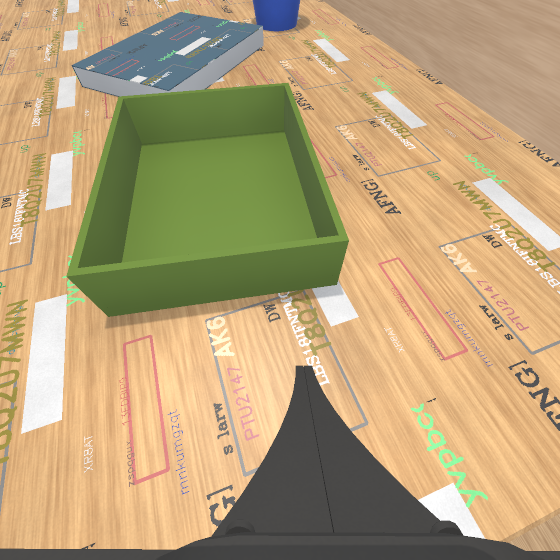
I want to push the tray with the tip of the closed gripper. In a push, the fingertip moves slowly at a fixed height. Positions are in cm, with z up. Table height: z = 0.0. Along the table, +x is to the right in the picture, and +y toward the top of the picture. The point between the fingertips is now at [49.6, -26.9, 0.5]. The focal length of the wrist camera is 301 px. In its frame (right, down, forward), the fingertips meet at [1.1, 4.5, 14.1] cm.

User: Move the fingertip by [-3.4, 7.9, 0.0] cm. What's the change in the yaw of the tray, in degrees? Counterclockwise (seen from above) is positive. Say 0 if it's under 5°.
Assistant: 0
